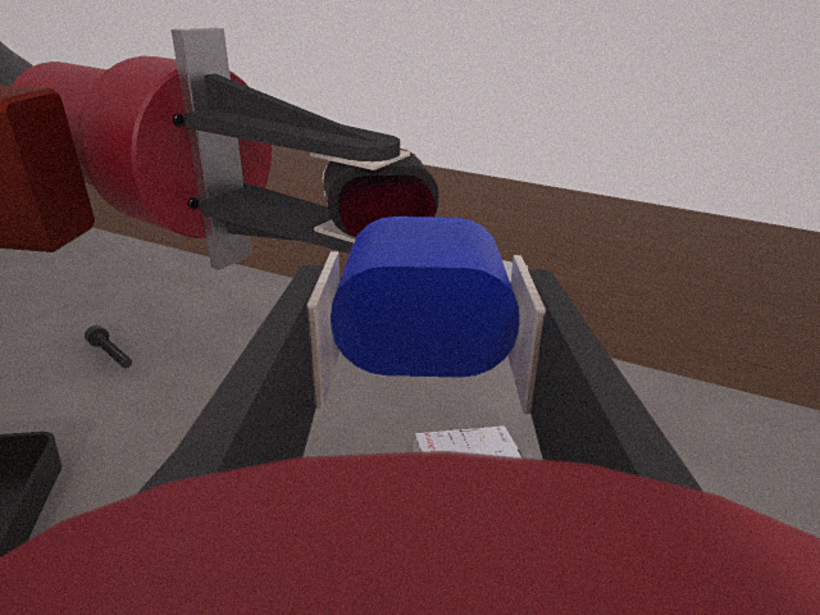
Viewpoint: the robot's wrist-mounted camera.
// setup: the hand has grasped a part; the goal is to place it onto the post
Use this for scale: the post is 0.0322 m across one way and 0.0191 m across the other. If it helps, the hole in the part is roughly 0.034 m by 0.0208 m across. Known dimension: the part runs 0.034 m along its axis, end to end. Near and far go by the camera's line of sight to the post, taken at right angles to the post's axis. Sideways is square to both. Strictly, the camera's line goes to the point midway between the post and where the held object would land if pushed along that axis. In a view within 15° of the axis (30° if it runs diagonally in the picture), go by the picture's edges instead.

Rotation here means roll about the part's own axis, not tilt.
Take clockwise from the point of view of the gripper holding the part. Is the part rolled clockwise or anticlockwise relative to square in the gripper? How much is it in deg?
0°
